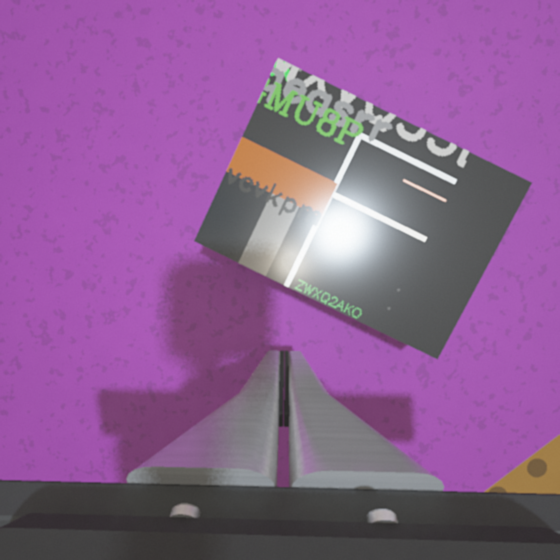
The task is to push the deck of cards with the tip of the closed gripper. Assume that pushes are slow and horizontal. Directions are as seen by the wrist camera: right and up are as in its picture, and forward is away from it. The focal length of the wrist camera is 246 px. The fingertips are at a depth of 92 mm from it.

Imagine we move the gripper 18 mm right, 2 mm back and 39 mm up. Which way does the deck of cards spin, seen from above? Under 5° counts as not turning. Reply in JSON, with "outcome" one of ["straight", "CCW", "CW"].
{"outcome": "straight"}
